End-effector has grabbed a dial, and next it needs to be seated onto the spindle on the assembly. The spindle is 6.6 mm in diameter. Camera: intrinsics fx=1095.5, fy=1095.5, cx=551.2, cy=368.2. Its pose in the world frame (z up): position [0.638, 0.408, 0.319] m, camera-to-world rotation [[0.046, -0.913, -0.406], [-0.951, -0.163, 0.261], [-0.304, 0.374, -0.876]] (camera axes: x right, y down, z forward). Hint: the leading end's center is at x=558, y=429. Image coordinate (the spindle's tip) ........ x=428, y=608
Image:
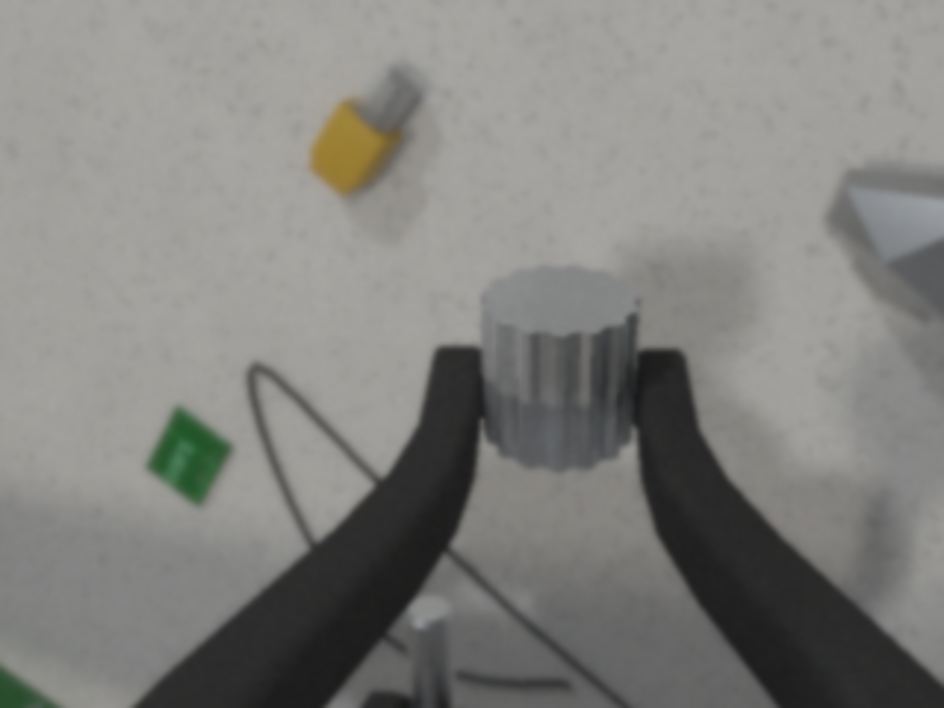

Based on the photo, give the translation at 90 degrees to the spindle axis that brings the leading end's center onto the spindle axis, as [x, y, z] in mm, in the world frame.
[-0.3, 17.4, 2.3]
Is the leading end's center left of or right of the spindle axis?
Right
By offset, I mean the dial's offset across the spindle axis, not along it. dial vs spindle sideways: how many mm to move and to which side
17.0 mm, left
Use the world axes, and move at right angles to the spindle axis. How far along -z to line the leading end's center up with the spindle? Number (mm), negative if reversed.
-2.3
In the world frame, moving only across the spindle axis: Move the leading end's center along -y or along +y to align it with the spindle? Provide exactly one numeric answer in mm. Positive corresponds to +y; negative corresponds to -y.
17.4
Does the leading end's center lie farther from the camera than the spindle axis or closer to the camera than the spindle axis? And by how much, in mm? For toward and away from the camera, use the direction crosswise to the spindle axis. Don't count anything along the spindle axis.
4.3 mm closer
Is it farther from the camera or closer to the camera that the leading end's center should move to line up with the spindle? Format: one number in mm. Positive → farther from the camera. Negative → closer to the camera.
4.3
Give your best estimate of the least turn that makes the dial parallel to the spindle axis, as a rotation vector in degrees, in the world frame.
[0, 0, 0]
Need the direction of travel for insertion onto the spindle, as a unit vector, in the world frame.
[-0.99, 0.00, -0.11]
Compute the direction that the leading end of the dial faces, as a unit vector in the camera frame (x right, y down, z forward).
[-0.01, 0.86, 0.50]
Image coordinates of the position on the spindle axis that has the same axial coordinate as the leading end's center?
x=417, y=413
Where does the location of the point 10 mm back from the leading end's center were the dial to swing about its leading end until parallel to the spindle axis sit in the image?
x=559, y=356
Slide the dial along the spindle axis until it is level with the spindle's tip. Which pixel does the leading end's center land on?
x=555, y=625
